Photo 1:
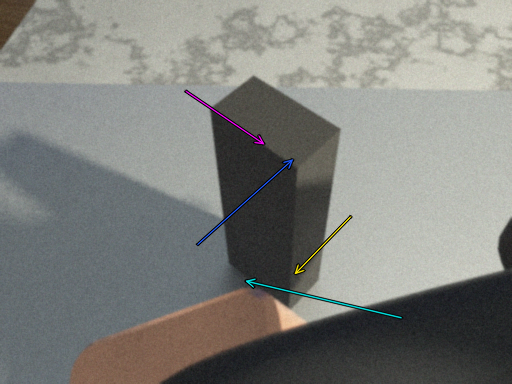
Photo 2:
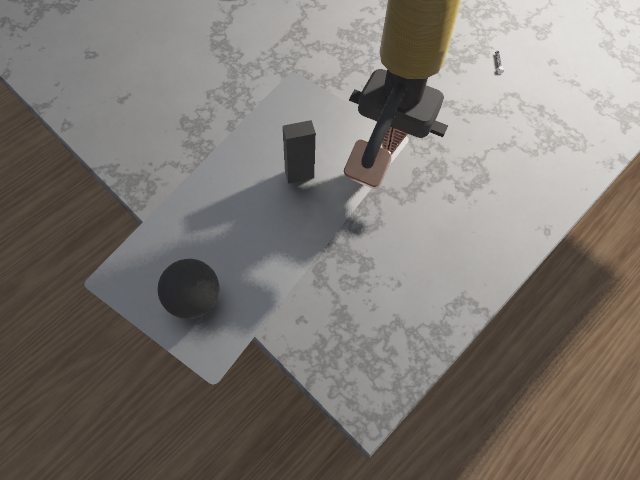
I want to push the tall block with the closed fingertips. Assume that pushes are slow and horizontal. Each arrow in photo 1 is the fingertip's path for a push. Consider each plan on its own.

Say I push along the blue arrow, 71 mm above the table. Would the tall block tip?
Yes.

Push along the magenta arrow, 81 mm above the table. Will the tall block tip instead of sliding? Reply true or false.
true
